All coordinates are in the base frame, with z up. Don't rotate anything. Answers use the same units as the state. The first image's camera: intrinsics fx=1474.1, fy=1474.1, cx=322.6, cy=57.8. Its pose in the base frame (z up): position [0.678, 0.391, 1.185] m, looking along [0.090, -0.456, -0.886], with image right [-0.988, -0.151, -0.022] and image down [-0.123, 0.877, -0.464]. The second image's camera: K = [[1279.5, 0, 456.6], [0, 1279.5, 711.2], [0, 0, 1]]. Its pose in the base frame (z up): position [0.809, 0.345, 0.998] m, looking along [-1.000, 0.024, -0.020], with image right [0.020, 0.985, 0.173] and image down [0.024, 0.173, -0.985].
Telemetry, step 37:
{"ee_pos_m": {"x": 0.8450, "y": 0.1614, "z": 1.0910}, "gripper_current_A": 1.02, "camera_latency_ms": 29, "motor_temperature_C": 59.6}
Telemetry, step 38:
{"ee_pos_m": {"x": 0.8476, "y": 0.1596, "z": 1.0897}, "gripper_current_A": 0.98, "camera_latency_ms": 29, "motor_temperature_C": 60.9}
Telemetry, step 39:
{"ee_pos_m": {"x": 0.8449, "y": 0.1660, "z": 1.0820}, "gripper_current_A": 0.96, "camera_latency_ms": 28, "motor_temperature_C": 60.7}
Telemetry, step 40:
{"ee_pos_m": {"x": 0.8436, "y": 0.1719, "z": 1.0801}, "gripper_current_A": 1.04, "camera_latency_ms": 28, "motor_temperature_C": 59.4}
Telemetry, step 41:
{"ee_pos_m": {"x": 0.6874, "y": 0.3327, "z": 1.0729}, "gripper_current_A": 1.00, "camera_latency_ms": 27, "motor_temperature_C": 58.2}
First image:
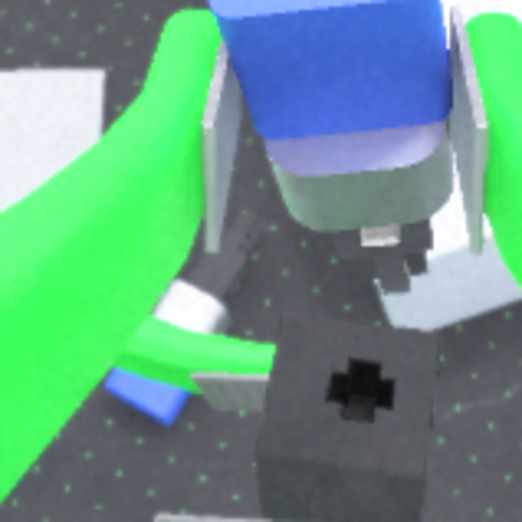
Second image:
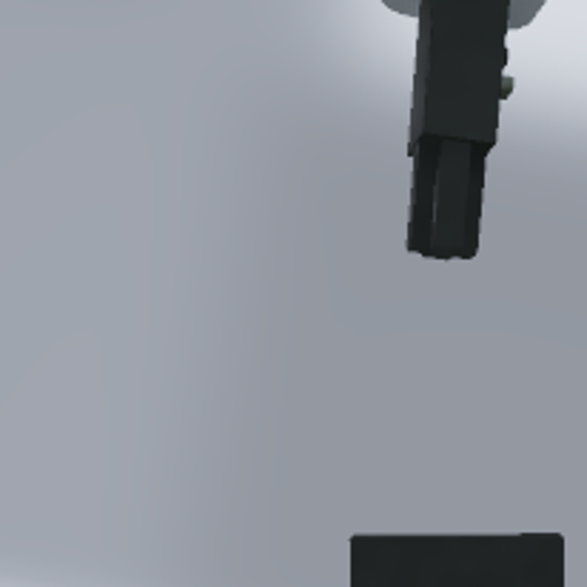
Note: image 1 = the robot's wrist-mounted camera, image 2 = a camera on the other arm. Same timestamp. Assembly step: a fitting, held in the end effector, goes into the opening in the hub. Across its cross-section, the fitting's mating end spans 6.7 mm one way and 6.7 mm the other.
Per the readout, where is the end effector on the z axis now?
1.0729
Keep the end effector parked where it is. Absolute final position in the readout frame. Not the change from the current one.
{"x": 0.6874, "y": 0.3327, "z": 1.0729}
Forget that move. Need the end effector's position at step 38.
{"x": 0.8476, "y": 0.1596, "z": 1.0897}
